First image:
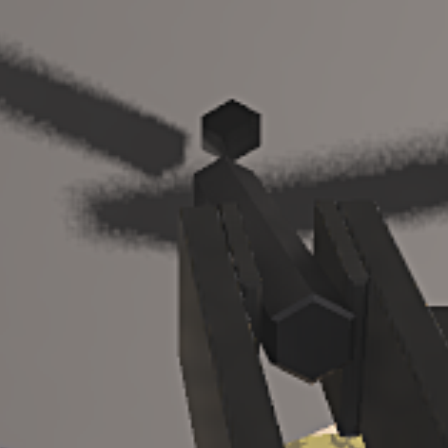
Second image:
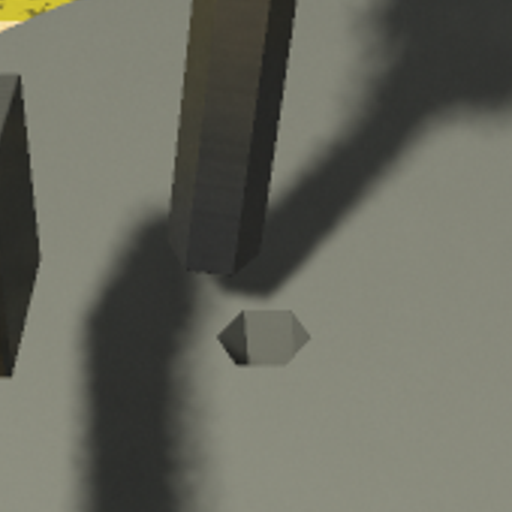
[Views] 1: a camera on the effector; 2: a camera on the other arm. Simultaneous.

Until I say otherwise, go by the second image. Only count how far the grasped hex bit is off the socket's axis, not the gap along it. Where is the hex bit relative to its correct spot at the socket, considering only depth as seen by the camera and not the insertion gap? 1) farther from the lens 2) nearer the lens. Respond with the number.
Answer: 1
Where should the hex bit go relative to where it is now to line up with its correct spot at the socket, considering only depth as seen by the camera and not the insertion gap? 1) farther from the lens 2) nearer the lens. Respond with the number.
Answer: 2
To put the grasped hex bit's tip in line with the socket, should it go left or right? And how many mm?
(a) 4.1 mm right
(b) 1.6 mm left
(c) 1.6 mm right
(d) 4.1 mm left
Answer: a
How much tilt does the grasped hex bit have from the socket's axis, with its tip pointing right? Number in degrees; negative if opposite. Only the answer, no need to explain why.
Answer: -10
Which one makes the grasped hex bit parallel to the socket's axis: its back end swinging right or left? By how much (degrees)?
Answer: left, 10°
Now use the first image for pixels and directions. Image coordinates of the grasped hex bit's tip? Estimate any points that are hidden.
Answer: (222, 188)
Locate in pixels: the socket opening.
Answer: (230, 131)
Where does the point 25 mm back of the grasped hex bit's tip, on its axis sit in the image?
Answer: (249, 233)
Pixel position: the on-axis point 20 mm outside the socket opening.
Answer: (249, 187)
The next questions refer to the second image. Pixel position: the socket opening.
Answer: (263, 337)
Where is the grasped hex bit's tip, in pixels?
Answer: (212, 250)
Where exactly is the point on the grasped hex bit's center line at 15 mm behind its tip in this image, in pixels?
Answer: (228, 122)
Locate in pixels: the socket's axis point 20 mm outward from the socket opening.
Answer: (250, 168)
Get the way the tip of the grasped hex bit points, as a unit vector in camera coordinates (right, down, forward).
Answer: [-0.10, 0.76, 0.64]
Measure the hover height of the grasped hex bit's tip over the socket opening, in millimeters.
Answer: 9.0 mm
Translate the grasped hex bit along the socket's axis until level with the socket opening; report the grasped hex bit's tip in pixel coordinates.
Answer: (219, 323)
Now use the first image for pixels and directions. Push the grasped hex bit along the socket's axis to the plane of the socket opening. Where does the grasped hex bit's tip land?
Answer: (215, 163)
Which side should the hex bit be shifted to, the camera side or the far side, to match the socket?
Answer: The camera side, 3.7 mm.
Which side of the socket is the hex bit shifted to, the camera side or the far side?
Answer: The far side, 3.7 mm.
